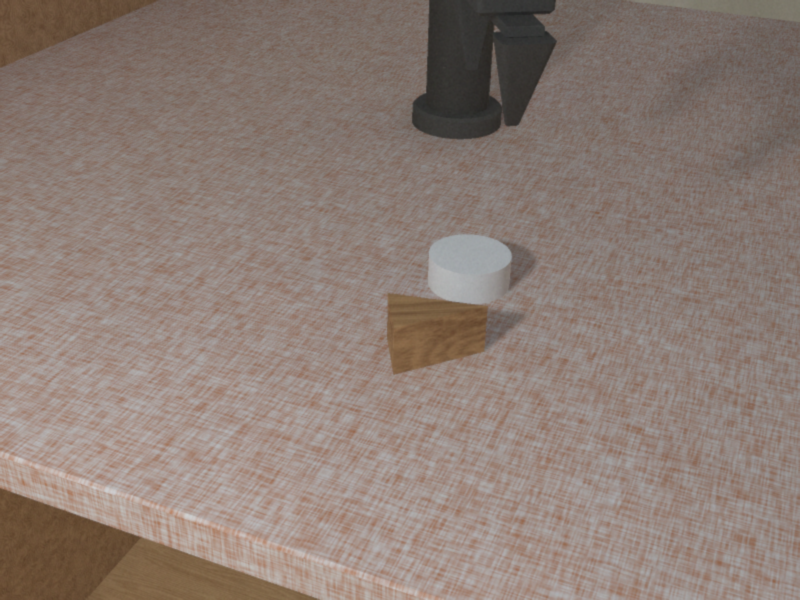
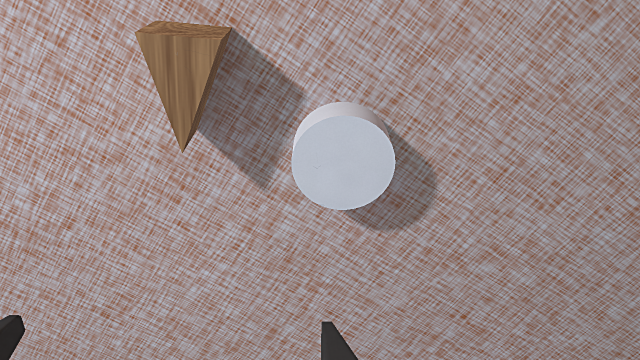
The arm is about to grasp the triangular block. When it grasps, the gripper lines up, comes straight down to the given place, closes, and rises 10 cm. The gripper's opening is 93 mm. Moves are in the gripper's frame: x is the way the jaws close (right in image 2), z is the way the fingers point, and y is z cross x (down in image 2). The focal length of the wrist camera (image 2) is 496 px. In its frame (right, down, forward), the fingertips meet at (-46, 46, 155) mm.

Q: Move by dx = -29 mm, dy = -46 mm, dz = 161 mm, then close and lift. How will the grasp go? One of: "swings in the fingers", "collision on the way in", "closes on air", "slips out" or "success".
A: success

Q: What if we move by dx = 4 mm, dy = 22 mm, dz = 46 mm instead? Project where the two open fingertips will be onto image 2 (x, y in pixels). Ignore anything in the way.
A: (104, 285) and (328, 290)

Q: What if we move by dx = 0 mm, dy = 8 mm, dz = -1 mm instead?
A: (27, 345) and (320, 351)

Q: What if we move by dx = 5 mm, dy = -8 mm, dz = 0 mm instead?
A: (34, 303) and (339, 309)

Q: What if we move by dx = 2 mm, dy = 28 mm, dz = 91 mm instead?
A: (137, 237) and (323, 241)

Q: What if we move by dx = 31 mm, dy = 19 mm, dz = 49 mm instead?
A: (171, 275) and (393, 280)
